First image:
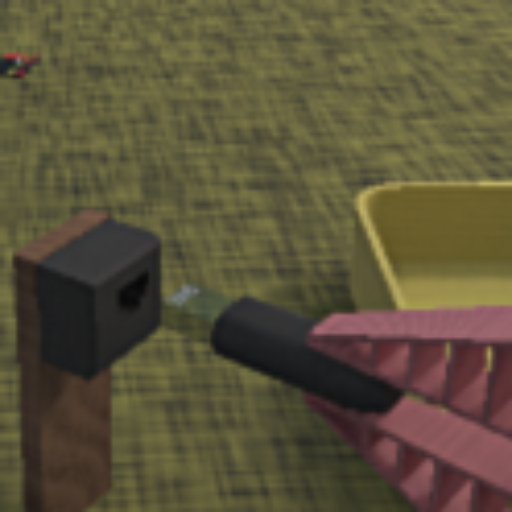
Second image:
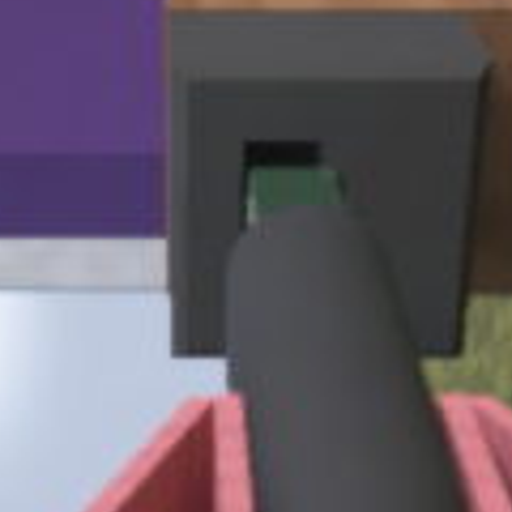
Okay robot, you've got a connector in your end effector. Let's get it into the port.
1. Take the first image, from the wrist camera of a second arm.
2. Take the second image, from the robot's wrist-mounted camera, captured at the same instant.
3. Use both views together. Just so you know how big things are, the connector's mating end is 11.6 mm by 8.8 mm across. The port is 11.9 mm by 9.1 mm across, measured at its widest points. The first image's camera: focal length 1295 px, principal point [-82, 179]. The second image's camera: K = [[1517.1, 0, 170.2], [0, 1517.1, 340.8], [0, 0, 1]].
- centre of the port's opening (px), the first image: [133, 292]
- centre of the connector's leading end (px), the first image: [174, 303]
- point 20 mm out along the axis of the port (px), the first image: [204, 319]
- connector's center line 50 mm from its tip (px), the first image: [374, 380]
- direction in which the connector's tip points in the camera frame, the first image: [-0.72, -0.26, 0.65]
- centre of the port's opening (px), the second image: [280, 204]
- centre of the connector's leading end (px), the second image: [289, 234]
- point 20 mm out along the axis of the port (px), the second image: [297, 301]
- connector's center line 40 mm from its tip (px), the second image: [340, 500]
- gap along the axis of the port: 11 mm
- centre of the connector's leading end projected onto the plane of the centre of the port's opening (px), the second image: [280, 186]
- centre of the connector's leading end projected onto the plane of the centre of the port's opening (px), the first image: [137, 289]
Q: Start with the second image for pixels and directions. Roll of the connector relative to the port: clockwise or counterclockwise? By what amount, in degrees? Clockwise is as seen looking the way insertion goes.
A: 0.0°
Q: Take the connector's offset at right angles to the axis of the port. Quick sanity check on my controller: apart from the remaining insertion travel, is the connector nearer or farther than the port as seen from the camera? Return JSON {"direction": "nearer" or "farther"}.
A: {"direction": "nearer"}
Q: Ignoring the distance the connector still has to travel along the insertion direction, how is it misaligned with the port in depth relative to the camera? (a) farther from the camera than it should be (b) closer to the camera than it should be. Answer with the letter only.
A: b
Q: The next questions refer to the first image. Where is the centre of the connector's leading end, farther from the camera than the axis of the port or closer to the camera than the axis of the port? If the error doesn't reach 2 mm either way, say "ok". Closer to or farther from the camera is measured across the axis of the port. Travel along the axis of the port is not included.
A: ok
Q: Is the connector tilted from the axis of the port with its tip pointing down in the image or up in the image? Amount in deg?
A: up, 0.2°
